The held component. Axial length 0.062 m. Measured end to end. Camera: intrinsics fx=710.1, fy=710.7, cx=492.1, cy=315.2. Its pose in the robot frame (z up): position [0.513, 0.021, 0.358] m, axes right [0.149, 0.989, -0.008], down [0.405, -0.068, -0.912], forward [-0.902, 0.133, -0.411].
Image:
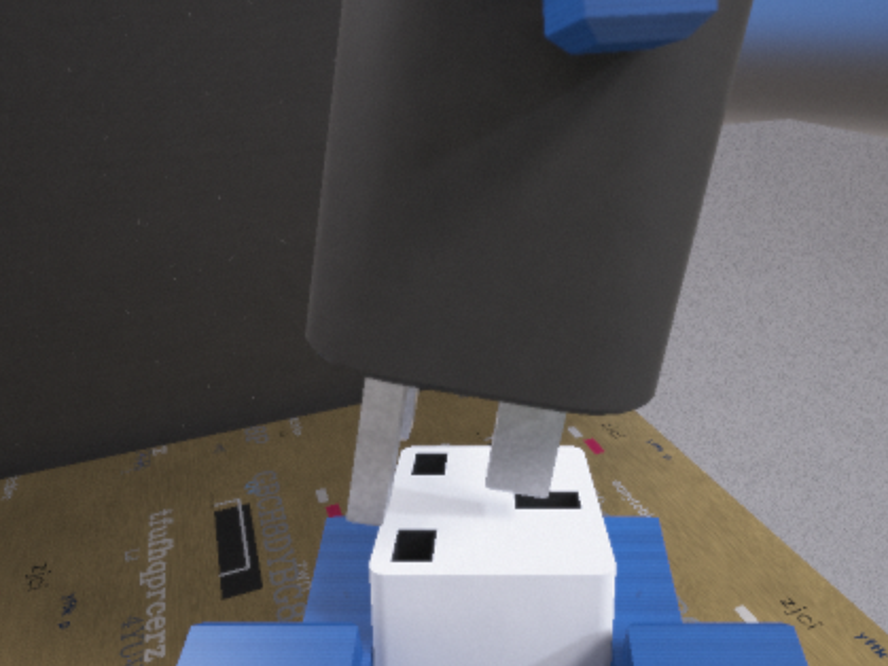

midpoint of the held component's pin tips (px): (458, 478)
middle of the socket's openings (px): (492, 499)
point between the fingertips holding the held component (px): (532, 78)
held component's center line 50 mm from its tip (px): (531, 72)
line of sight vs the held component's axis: 62°
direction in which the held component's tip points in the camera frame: [-0.17, 0.95, 0.26]
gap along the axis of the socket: 5.9 mm
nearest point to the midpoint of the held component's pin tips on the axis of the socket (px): (492, 460)
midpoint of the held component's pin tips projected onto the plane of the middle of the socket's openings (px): (458, 519)
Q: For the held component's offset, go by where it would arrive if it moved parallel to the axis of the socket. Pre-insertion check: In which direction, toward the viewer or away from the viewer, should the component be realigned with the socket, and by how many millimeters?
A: Away from the viewer, 5.1 mm
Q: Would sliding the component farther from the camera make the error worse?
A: No
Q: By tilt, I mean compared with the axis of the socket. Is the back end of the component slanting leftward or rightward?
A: It slants rightward.
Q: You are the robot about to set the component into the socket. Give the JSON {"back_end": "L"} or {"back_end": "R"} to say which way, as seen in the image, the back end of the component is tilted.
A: {"back_end": "R"}
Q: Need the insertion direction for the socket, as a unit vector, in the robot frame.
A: [0.17, -0.03, -0.99]
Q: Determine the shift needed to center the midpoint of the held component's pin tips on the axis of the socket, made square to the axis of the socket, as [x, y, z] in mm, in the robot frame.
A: [-4.4, 5.1, -0.9]
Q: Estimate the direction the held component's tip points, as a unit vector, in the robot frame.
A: [0.13, -0.20, -0.97]
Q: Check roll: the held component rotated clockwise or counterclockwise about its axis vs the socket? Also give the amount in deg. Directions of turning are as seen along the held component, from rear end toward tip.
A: clockwise, 1°
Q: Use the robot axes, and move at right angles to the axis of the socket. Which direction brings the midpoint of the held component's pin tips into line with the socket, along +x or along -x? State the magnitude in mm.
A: -x, 4.4 mm
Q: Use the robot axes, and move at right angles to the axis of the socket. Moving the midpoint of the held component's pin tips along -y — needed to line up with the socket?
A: no
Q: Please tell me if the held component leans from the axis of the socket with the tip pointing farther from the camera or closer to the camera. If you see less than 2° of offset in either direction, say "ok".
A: ok
